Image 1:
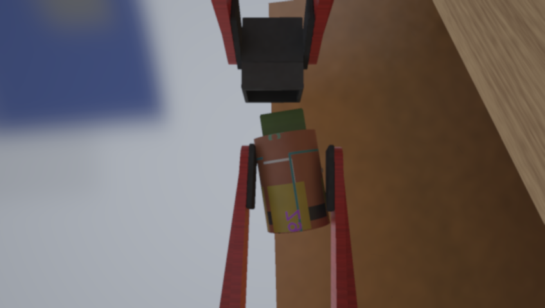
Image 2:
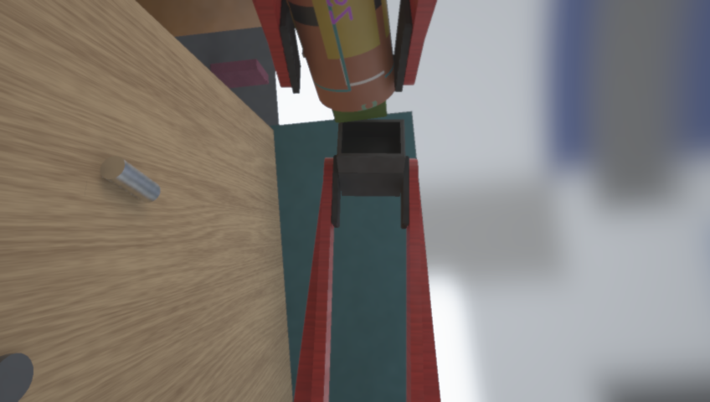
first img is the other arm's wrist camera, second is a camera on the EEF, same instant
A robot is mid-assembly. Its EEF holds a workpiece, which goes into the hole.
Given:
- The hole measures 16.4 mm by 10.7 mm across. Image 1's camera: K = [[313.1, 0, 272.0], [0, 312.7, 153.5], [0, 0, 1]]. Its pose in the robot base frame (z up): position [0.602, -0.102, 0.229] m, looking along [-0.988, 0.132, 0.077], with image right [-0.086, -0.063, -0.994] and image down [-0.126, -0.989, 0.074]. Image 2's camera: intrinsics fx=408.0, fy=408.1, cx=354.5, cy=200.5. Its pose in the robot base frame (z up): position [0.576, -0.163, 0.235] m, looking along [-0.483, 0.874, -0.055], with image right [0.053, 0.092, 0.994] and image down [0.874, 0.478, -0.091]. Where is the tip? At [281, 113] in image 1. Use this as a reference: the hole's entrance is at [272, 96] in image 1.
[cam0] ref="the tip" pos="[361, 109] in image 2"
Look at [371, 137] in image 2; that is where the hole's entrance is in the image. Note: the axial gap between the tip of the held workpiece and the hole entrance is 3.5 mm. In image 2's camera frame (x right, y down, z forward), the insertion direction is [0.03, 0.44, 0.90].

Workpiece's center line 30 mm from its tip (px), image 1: [294, 200]
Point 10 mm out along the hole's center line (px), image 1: [272, 126]
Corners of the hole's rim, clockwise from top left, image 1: [245, 90], [299, 90], [296, 101], [248, 102]
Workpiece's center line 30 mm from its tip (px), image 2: [339, 9]
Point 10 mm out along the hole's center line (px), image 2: [371, 114]
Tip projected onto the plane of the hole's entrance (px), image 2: [361, 117]
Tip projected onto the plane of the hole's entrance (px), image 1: [281, 103]
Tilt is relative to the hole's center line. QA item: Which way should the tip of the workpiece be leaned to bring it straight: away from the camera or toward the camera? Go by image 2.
The tip should be leaned 7° away from the camera.
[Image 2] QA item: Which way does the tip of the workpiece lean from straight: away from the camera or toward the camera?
The tip leans 7° toward the camera.
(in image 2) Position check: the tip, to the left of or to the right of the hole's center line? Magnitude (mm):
Left, 3 mm
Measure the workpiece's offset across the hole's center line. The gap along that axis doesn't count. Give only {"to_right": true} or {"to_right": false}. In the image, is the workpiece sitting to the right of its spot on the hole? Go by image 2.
{"to_right": false}
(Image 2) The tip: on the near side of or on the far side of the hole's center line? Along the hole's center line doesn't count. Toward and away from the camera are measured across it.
Far side
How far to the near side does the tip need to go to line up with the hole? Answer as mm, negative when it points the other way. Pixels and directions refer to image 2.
7
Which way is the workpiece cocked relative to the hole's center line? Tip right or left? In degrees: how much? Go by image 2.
Right, 8 degrees
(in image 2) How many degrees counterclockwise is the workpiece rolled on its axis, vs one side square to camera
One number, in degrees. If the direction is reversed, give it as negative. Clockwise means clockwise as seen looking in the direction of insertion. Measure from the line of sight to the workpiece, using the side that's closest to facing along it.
-9
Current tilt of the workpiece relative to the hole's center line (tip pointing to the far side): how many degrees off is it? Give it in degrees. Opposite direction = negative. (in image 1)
-7
